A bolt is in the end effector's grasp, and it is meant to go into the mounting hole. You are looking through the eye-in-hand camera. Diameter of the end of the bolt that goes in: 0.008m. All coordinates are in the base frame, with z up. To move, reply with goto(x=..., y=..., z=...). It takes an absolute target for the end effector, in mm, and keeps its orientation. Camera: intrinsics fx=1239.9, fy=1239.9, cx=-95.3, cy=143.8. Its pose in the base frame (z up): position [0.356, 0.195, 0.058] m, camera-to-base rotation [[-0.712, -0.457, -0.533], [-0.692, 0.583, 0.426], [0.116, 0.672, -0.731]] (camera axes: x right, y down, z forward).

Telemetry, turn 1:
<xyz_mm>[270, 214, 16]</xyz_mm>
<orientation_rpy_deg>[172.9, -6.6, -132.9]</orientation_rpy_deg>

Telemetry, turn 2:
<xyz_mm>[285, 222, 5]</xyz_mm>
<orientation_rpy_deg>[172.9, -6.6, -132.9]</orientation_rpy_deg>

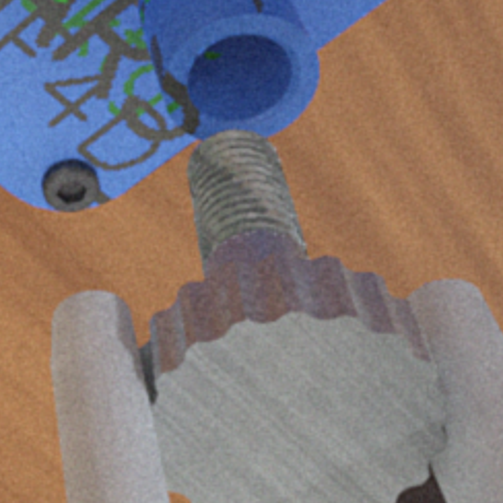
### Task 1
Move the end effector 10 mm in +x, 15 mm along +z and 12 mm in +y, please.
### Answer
goto(x=295, y=234, z=20)
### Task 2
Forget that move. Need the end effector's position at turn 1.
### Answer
[270, 214, 16]
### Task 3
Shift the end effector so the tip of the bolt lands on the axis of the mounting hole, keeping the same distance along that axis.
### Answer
goto(x=290, y=217, z=4)
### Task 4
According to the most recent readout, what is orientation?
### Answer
[172.9, -6.6, -132.9]
